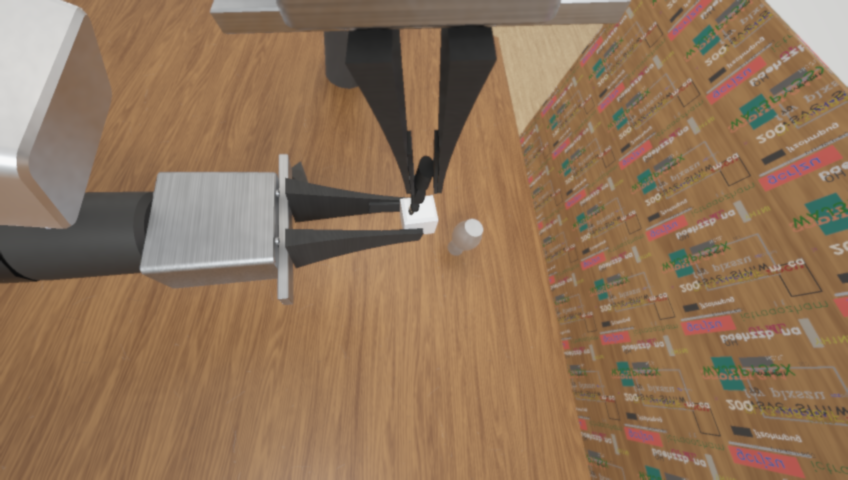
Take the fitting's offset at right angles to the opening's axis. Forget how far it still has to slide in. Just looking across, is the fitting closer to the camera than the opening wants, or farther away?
closer
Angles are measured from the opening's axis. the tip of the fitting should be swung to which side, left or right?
right
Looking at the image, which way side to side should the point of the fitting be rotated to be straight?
Right
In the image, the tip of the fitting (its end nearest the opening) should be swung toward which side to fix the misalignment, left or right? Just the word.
right
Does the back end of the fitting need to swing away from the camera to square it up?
No
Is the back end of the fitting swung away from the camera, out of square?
Yes
